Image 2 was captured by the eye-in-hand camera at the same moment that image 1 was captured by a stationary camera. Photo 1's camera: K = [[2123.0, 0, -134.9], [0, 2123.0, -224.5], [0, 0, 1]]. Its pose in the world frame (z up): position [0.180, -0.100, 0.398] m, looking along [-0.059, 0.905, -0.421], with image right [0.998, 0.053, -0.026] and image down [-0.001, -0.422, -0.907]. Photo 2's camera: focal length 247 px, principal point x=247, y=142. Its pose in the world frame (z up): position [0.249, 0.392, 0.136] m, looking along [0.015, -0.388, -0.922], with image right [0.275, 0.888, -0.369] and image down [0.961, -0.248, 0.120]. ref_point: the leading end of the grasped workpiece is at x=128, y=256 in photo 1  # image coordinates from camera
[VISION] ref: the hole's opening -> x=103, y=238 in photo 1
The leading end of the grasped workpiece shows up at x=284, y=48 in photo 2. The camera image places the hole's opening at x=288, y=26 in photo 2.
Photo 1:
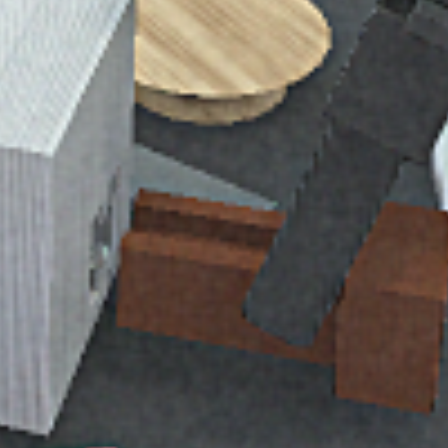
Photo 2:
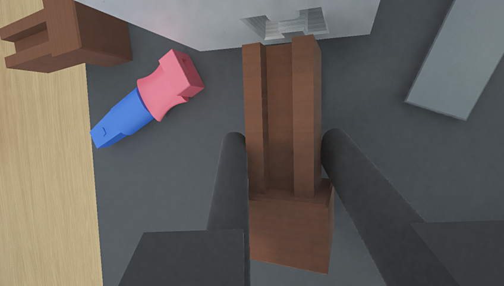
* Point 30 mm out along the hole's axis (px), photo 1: x=211, y=260
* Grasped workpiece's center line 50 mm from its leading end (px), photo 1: x=312, y=289
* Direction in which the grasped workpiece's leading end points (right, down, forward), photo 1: [-0.95, -0.11, 0.29]
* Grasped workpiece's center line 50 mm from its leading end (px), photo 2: x=286, y=167
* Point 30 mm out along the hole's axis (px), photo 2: x=286, y=103
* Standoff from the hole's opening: 7.4 mm
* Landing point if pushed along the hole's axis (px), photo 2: x=284, y=29
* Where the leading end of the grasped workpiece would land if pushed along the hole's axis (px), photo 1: x=101, y=251
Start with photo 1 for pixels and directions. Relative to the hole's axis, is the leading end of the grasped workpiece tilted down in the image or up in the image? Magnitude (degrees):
Down, 1 deg
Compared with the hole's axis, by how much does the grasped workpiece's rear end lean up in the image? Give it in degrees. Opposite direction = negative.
1
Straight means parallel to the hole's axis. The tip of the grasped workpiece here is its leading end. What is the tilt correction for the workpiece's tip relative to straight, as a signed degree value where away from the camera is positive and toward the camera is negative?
+2°
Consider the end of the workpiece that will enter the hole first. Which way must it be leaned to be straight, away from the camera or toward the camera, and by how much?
Away from the camera, 2°
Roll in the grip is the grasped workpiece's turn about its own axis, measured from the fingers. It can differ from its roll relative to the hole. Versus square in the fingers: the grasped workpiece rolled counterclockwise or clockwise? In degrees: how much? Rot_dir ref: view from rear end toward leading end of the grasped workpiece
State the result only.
Counterclockwise, 22 deg
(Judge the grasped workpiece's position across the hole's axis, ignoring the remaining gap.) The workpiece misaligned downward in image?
Yes
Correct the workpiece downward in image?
No
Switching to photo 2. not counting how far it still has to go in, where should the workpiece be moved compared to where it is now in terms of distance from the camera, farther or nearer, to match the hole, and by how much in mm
nearer, 3.1 mm
